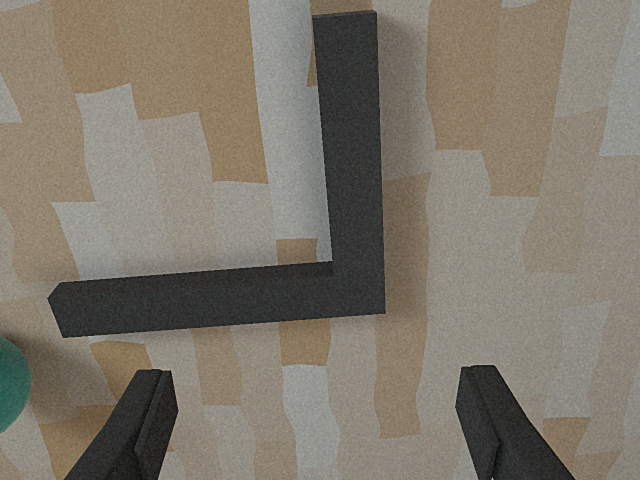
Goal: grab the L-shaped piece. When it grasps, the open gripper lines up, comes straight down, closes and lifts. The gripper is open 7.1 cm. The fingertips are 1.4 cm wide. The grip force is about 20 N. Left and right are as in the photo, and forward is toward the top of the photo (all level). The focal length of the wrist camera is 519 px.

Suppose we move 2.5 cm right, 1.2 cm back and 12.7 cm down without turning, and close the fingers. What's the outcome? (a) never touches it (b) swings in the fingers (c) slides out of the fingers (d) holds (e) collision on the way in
d

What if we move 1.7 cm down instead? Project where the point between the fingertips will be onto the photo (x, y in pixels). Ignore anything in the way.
(316, 344)

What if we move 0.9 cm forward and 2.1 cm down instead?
(316, 309)
